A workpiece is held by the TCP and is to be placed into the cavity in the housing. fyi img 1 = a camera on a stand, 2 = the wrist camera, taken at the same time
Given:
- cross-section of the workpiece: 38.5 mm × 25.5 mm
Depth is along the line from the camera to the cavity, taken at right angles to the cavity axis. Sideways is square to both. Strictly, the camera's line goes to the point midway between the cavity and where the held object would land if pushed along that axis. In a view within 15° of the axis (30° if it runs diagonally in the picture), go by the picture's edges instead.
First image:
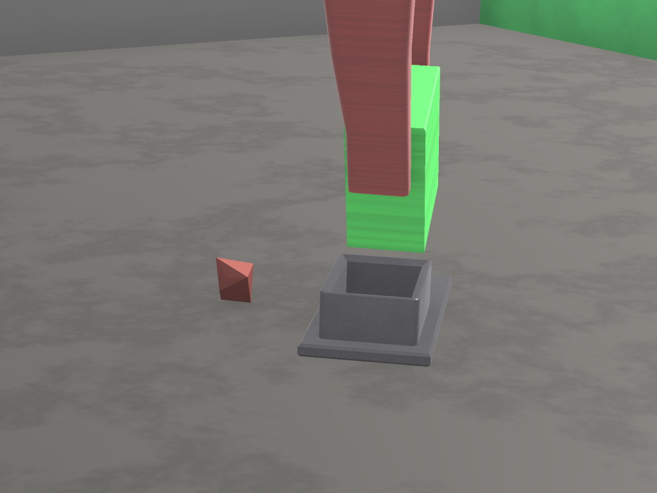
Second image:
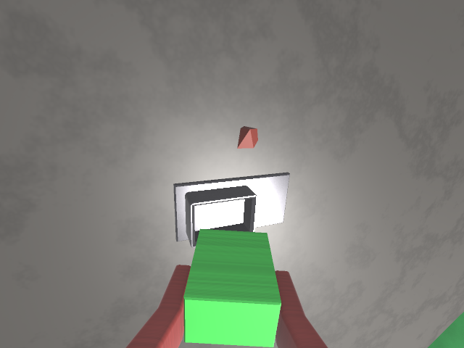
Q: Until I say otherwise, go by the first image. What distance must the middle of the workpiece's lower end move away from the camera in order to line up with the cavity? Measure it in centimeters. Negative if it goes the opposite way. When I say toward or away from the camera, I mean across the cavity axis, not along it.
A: 0.3
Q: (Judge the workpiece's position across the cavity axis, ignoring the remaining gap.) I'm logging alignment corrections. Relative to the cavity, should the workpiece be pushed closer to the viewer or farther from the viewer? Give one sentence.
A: It should be pushed farther from the viewer.
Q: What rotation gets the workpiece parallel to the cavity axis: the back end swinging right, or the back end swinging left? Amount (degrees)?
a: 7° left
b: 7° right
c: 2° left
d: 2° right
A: d
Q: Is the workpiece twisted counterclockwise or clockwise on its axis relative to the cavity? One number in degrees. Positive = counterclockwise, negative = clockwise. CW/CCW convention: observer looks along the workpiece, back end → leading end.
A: -1
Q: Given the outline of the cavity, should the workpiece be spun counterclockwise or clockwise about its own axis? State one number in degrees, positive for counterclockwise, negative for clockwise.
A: 1
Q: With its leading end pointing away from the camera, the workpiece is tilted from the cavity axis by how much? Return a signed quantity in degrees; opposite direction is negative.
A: 21
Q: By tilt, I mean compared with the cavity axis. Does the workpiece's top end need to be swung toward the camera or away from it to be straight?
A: The top end needs to be swung away from the camera.
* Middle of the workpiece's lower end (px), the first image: (393, 216)
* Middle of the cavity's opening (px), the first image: (377, 275)
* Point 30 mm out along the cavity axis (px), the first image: (380, 190)
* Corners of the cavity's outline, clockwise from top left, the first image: (347, 256), (422, 261), (410, 295), (329, 289)
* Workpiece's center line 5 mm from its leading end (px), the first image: (393, 204)
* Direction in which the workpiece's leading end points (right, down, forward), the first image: [0.03, 0.79, 0.61]
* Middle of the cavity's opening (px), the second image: (224, 221)
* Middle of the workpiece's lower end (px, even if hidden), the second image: (232, 248)
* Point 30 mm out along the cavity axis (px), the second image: (242, 248)
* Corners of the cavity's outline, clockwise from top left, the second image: (195, 207), (253, 199), (250, 233), (195, 243)
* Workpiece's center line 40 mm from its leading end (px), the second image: (231, 306)
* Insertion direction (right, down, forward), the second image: [-0.35, -0.35, 0.87]
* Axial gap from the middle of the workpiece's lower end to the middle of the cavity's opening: 2.2 cm
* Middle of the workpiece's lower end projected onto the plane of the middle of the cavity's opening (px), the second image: (220, 228)
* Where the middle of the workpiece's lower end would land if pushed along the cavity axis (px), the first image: (391, 278)
